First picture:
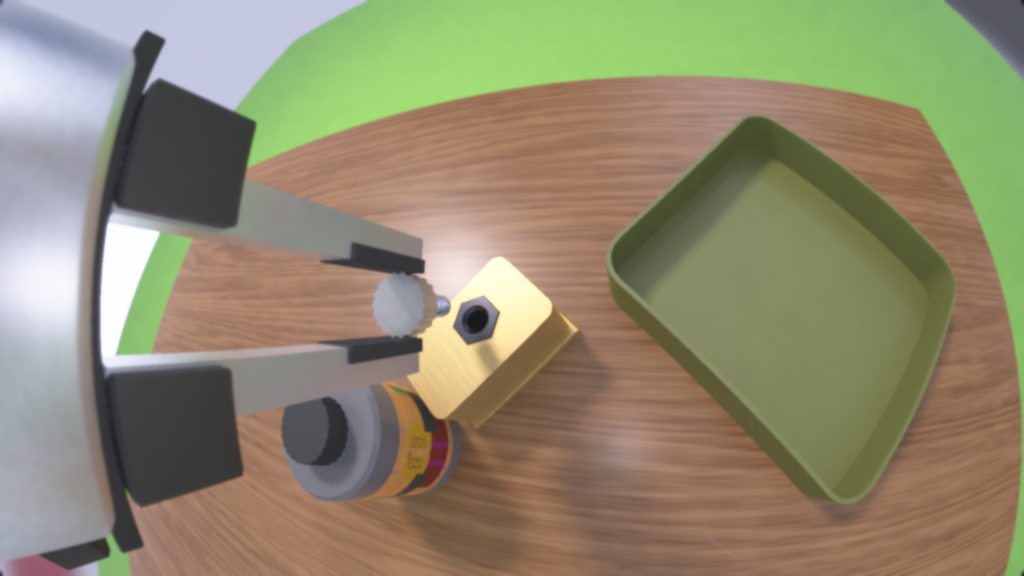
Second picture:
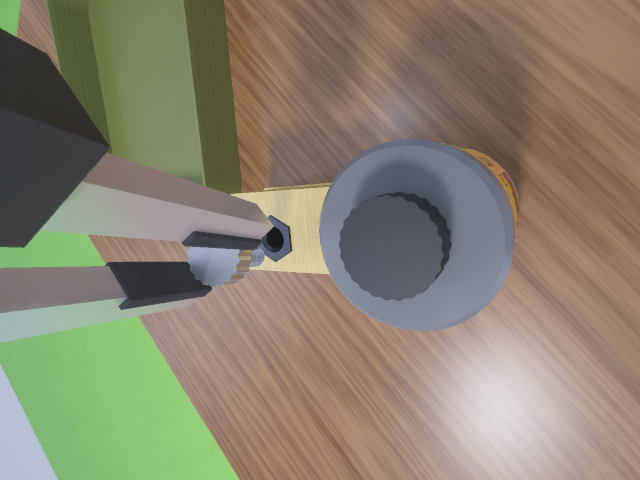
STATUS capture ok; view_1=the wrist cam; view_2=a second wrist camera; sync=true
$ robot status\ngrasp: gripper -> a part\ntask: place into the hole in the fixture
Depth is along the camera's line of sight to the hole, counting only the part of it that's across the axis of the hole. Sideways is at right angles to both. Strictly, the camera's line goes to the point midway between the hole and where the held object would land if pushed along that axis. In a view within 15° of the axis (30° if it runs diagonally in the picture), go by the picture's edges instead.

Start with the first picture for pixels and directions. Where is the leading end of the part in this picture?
[442, 306]
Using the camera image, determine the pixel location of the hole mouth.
[475, 319]
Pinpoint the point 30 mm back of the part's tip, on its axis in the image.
[405, 305]
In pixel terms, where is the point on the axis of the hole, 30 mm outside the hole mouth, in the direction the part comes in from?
[443, 299]
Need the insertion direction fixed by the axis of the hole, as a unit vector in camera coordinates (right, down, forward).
[0.35, 0.36, 0.86]
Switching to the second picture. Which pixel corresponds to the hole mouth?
[272, 239]
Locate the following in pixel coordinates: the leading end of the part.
[256, 256]
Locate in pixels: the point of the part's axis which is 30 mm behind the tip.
[220, 256]
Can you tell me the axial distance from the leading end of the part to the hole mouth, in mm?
21 mm
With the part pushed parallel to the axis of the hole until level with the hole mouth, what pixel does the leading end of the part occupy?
[279, 247]
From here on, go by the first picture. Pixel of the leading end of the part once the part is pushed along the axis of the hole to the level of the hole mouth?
[463, 319]
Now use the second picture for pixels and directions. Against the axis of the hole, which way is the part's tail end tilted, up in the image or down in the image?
up
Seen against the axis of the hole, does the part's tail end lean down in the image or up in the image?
up
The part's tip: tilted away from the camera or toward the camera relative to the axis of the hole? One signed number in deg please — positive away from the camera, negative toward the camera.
14
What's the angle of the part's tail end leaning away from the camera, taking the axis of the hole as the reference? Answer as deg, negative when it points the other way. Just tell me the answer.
-14
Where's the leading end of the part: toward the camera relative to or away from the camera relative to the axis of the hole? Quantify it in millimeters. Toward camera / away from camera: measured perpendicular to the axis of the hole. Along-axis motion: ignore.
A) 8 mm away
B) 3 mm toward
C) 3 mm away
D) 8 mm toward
B
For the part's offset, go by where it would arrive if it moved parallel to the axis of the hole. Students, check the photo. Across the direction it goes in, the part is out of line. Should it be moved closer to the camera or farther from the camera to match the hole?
Farther
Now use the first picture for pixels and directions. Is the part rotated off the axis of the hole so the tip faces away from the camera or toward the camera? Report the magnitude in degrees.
away, 12°
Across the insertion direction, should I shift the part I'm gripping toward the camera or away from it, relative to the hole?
I should shift it toward the camera.
